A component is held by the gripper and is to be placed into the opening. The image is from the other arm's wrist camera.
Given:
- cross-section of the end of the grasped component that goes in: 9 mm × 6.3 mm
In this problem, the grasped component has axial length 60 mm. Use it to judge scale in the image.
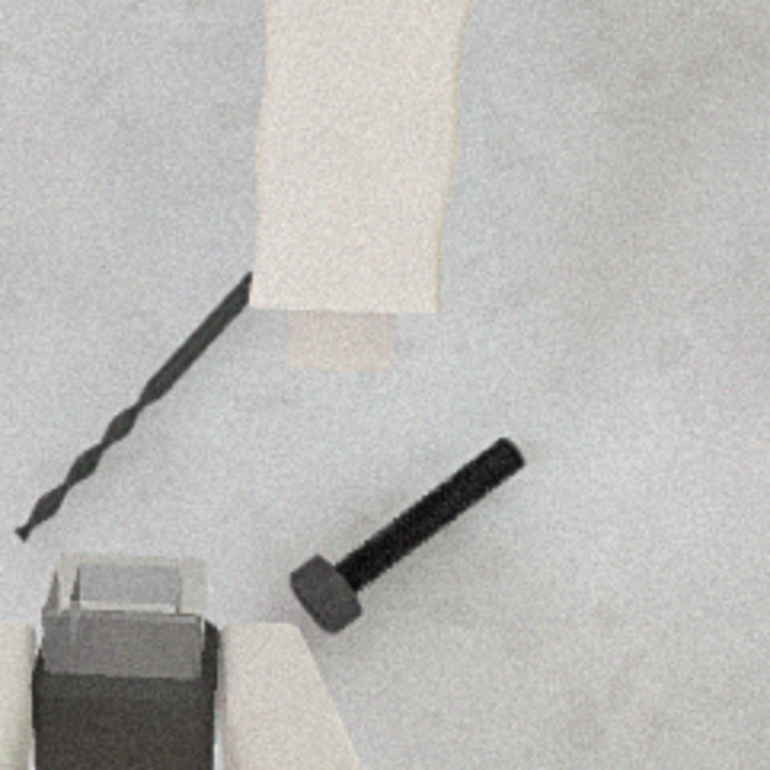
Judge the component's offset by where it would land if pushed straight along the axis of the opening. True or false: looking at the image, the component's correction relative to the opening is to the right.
False
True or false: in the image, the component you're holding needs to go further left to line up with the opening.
True
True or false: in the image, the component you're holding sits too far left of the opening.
False
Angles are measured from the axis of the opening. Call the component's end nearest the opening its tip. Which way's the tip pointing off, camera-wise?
Toward the camera.
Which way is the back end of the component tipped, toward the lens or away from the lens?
Away from the lens
